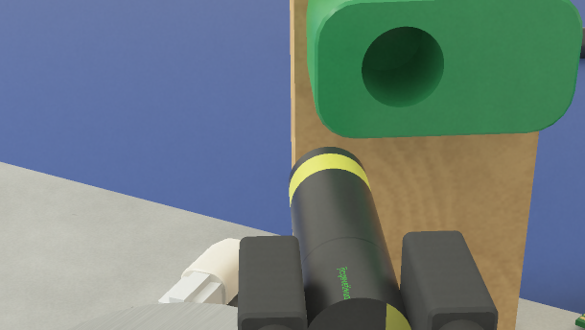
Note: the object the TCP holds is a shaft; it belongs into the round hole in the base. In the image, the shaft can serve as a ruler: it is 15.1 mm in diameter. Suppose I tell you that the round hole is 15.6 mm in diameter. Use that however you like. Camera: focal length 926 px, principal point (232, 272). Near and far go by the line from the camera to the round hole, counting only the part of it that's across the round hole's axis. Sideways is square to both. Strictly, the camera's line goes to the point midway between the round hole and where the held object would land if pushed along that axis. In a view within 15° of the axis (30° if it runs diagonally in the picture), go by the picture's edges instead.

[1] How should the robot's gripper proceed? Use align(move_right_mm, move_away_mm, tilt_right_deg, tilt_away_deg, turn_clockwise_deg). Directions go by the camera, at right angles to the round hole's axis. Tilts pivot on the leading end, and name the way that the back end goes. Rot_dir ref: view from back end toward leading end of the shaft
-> align(20.2, -14.0, 0, 0, 0)
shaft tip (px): (327, 183)
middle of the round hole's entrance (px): (402, 67)
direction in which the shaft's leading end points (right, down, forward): [0.02, -0.47, 0.88]
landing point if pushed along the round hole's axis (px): (324, 167)
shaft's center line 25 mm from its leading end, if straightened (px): (338, 241)
